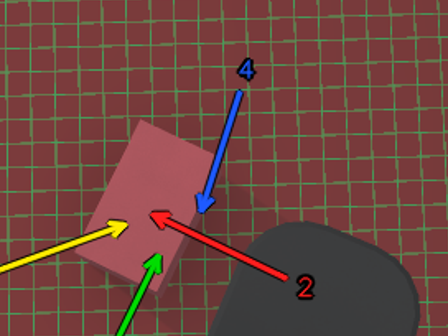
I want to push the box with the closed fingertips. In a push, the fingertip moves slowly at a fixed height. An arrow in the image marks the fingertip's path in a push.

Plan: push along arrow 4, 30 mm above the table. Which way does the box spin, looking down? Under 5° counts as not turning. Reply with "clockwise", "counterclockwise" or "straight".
clockwise
